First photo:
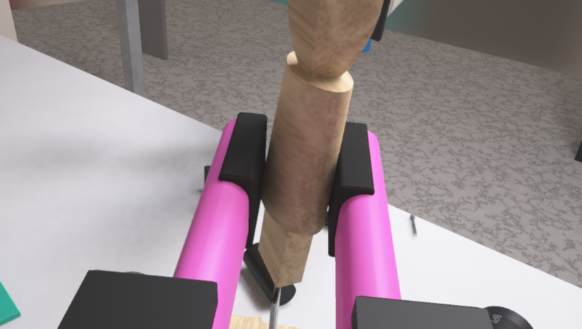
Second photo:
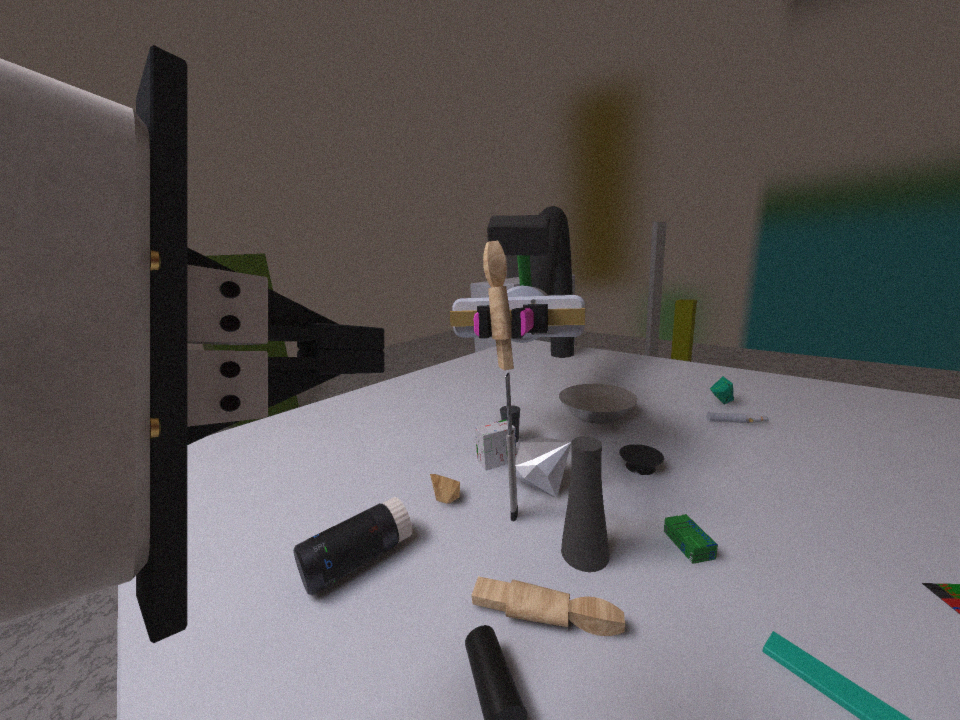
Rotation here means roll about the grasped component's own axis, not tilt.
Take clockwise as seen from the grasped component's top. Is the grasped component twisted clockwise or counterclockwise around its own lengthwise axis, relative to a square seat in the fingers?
Counterclockwise
